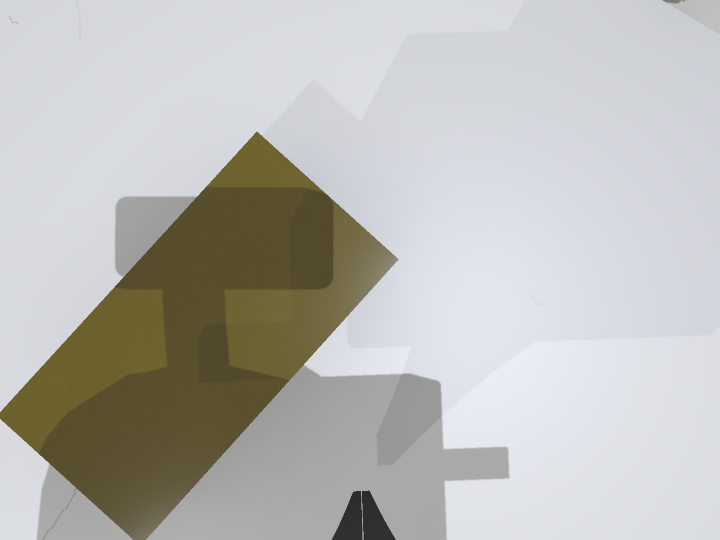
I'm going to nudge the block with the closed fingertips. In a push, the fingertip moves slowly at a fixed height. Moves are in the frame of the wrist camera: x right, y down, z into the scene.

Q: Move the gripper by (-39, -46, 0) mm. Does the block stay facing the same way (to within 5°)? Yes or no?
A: Yes

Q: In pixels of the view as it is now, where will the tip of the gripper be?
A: (219, 337)

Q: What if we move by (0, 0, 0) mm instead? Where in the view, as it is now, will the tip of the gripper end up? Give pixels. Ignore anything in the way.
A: (361, 505)
